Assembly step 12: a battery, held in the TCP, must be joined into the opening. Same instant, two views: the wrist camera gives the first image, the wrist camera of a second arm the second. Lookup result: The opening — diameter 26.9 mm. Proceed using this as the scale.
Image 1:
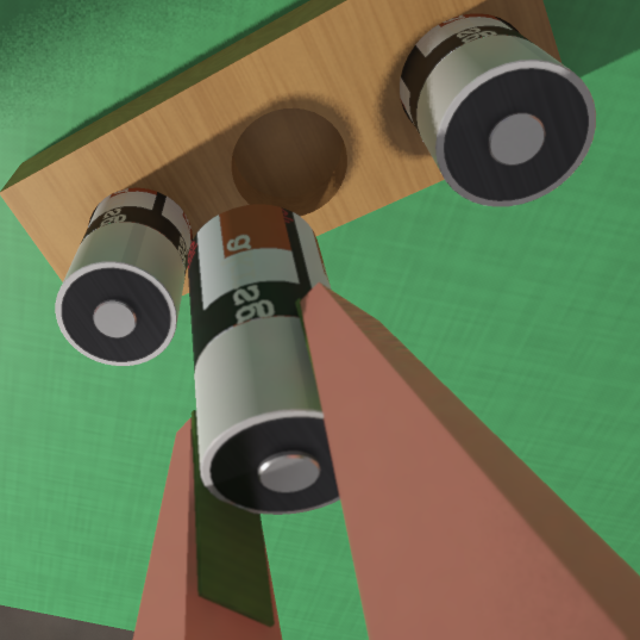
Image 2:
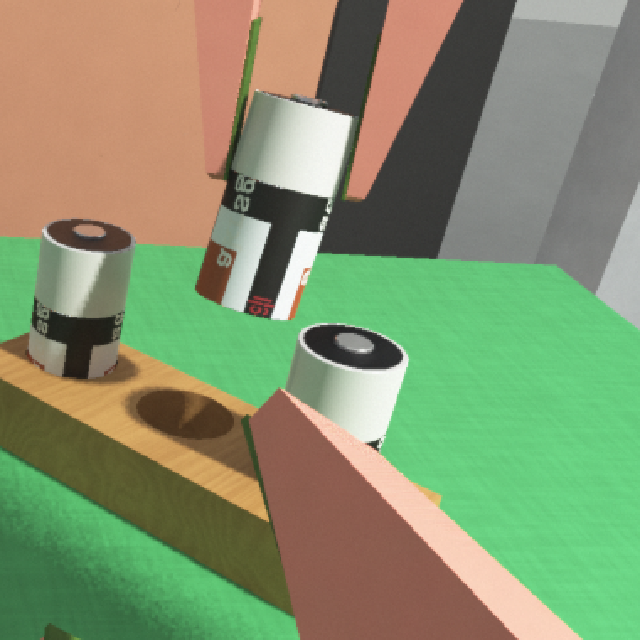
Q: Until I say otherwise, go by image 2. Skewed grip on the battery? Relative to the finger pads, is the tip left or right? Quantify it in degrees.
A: left, 6°

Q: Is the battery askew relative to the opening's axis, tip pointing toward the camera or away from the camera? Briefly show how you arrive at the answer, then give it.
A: If it were straight, the battery would be seen about 68° from end-on
It's seen about 79° from end-on
Its tail end leans 79 - 68 = 11° away from the camera, so its tip points toward the camera
Final answer: toward

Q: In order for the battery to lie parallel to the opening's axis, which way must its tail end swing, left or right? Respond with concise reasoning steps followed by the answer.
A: Tip at [244, 303]
50 mm back along its center line: [308, 103]
If it were straight, that would be at [288, 104]
The difference has a component of 19.9 px right
At about 4.34 px/mm, that's 19.9 / 4.34 = 4.6 mm
Its tail end leans asin(4.6 / 50) = 5° that way, so its tip points left
Final answer: left

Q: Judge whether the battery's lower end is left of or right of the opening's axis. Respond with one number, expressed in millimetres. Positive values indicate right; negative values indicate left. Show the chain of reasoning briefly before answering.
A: Tip at [244, 303], opening at [185, 413]
Gap along the axis ≈ 36.1 mm
Pushed straight in, it lands at [216, 426]
Its miss has a component of 33.4 px right
Scale that way ≈ 3.74 px/mm
Offset = 33.4 / 3.74 = 8.9 mm
Final answer: 8.9

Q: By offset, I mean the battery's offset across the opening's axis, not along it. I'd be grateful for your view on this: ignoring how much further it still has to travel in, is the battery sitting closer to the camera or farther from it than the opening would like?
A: closer
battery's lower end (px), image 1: [252, 258]
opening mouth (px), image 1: [288, 165]
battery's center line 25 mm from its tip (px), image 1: [267, 348]
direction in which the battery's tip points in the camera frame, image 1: [-0.02, -0.68, 0.73]
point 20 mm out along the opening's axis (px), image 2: [198, 347]
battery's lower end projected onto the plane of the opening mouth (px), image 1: [253, 187]

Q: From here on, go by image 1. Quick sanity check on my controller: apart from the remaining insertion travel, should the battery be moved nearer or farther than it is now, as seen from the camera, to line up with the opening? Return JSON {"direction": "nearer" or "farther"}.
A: {"direction": "nearer"}

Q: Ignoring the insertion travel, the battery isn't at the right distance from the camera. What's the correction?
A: Bring it closer to the camera.

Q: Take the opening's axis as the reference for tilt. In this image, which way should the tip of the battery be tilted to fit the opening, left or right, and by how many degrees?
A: Right, 6 degrees

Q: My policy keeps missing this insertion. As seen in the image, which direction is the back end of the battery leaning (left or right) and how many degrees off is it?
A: Right, 6 degrees
